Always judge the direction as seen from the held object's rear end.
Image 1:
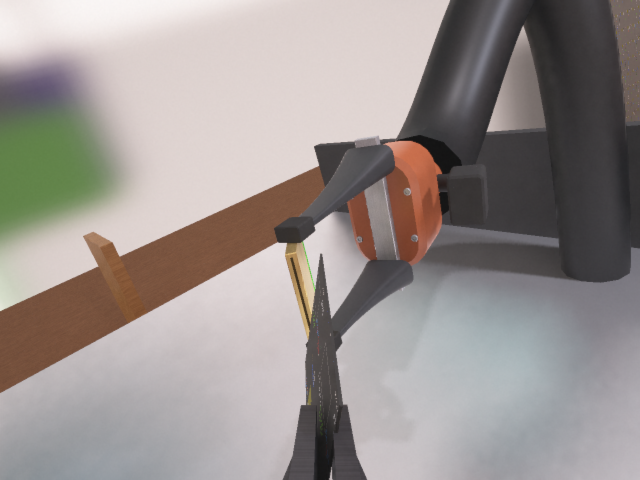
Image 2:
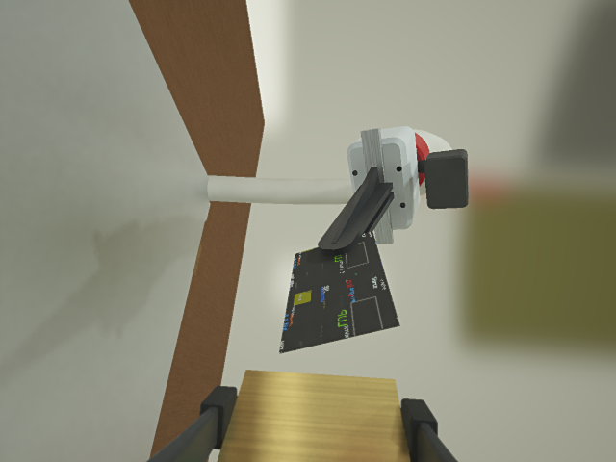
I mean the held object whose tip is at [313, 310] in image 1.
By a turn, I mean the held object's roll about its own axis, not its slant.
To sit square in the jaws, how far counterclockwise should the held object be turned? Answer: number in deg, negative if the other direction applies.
+8
